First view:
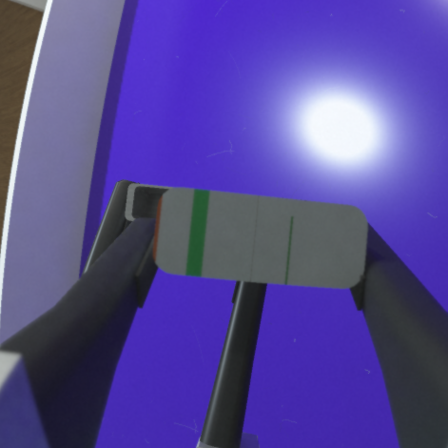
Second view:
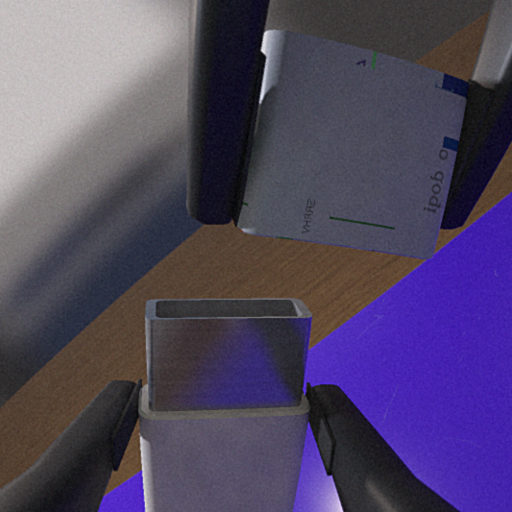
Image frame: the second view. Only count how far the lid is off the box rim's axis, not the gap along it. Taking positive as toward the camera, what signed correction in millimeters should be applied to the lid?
-2.3 mm
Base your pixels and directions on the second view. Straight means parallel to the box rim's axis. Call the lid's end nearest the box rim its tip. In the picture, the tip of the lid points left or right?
left
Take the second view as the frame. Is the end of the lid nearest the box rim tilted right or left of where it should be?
left
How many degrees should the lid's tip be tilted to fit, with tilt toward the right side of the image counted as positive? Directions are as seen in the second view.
5°
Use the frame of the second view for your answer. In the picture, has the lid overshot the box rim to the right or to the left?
It has overshot to the right.
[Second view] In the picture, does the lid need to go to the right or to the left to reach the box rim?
It needs to go to the left.
